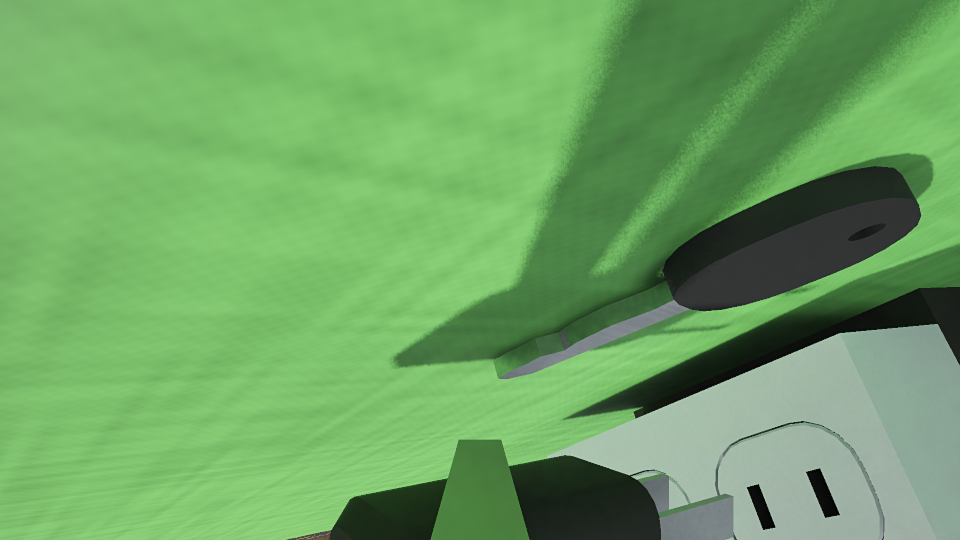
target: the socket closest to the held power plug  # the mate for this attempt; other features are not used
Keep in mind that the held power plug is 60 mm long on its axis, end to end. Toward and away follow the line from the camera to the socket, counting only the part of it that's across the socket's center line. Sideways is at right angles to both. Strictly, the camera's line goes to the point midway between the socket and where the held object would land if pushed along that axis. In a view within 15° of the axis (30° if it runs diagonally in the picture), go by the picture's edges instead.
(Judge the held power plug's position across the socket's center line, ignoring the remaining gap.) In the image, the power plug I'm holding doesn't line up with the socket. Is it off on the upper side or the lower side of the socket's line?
upper

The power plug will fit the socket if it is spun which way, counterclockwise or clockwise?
counterclockwise

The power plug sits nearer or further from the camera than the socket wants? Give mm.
Further, 3.4 mm.

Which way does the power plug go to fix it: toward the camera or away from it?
Toward the camera, 3.4 mm.

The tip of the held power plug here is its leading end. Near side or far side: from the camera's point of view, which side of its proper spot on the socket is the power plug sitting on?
Far side
